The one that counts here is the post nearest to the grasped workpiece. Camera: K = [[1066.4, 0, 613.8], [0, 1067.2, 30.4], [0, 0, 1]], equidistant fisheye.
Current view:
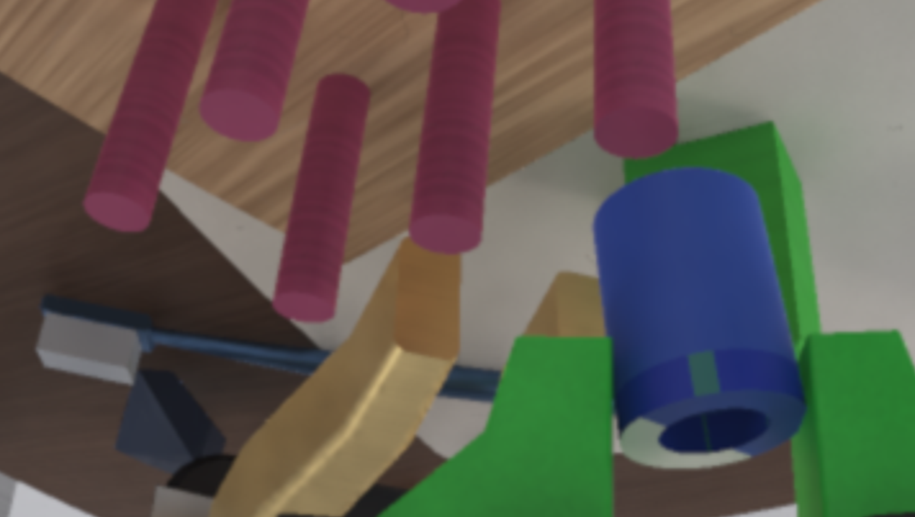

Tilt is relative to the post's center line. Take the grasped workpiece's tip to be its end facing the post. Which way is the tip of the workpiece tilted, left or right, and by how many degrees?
Left, 6 degrees
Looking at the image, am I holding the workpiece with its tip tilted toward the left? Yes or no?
Yes
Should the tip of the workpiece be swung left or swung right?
It should be swung right.
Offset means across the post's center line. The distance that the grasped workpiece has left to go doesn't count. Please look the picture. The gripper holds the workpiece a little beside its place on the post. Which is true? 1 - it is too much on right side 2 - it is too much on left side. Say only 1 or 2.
1
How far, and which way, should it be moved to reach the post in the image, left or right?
3 mm left
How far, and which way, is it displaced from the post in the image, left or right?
3 mm right
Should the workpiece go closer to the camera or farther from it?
Closer
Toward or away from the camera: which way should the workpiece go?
Toward the camera
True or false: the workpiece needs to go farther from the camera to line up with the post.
False
